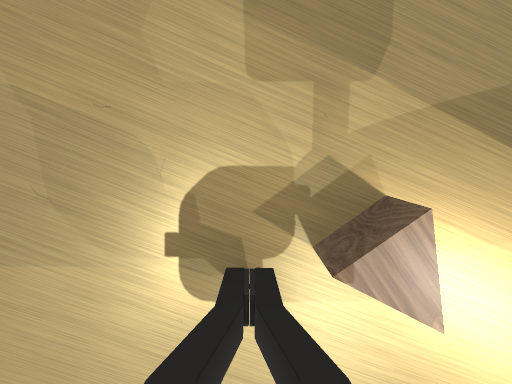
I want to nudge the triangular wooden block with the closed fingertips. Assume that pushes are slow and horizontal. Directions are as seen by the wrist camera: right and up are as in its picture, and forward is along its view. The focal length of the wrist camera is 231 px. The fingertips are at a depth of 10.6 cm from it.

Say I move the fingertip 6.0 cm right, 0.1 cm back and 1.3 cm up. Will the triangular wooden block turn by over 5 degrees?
Yes
